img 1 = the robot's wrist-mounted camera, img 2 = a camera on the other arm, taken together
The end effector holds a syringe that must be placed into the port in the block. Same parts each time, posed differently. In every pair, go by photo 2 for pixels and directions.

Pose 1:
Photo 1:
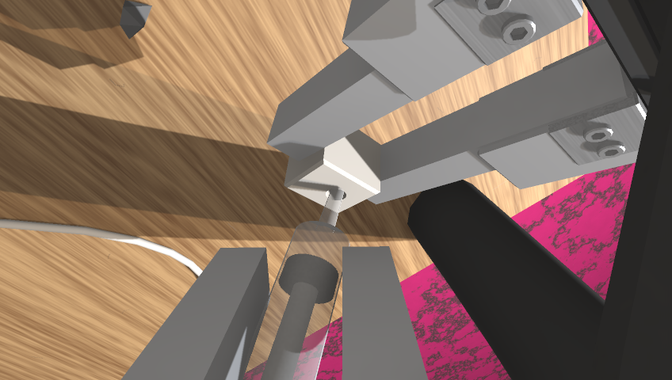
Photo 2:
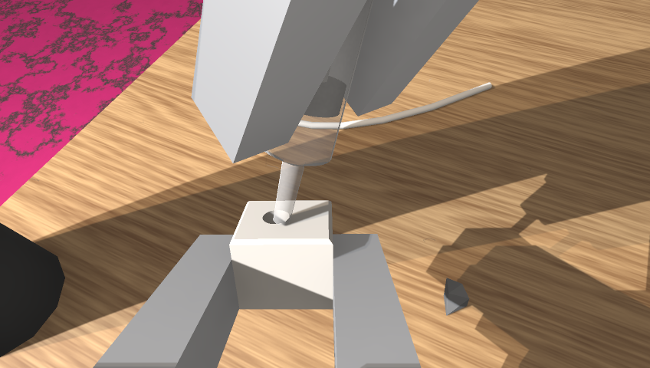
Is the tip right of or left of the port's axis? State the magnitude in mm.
Right, 1.4 mm
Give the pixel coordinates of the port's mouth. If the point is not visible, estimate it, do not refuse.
(276, 216)

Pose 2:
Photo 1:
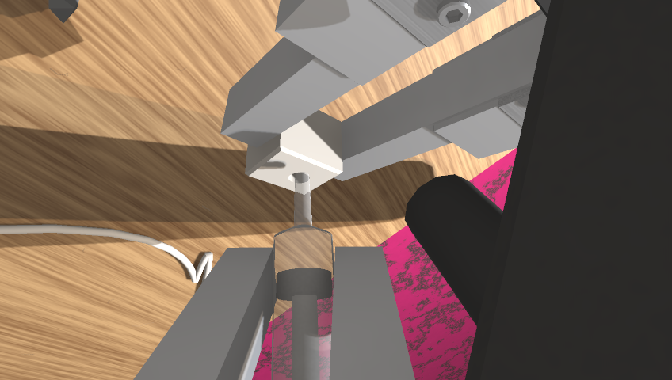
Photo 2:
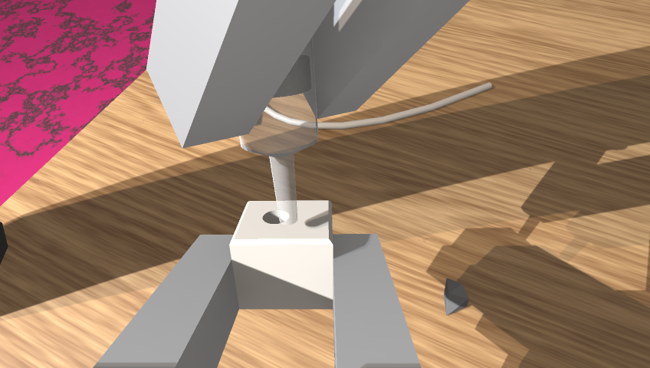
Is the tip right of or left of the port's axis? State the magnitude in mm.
Right, 3.1 mm
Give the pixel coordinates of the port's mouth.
(276, 216)
